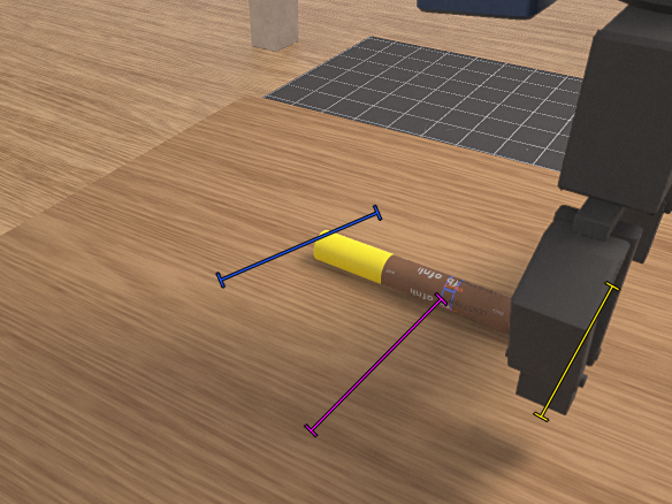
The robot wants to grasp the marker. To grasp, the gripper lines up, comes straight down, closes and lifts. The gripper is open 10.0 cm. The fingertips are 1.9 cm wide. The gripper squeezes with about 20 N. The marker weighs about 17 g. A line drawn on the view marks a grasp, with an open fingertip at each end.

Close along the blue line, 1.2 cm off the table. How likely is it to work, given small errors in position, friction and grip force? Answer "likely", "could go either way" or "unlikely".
unlikely
